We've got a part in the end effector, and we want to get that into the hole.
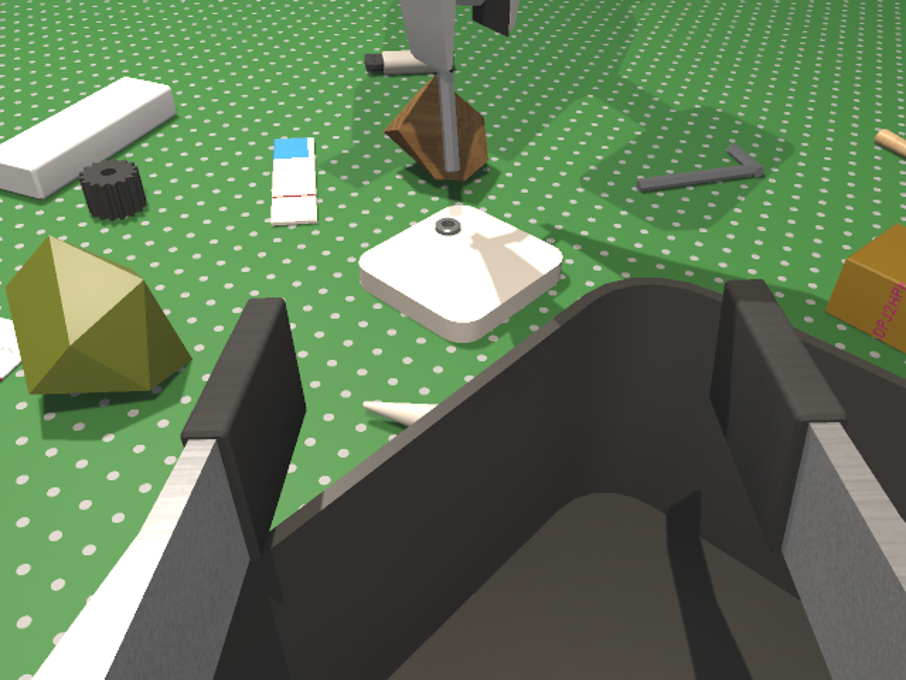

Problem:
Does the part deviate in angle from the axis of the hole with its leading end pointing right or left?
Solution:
right
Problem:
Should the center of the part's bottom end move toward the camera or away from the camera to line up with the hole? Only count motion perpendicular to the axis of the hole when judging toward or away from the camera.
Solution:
away
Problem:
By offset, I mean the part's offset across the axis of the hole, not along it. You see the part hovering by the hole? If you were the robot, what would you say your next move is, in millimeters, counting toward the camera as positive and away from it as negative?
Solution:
-3.4 mm
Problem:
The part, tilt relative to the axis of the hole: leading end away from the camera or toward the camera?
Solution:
toward
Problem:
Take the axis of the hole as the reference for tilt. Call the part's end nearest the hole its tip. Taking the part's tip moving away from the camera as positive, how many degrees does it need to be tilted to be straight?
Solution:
23°
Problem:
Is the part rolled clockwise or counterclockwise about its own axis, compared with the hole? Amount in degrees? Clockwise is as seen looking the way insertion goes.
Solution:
Hard to tell from this view: somewhere between 5 degrees clockwise and 38 degrees counterclockwise. A closer look or another angle would help.
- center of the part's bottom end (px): [452, 171]
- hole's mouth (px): [447, 223]
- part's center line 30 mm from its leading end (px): [445, 75]
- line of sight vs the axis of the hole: 58 degrees
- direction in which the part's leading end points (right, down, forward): [0.07, 0.95, 0.30]
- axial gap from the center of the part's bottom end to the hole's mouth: 22.3 mm
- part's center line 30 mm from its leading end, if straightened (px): [454, 83]
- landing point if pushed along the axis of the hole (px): [451, 229]
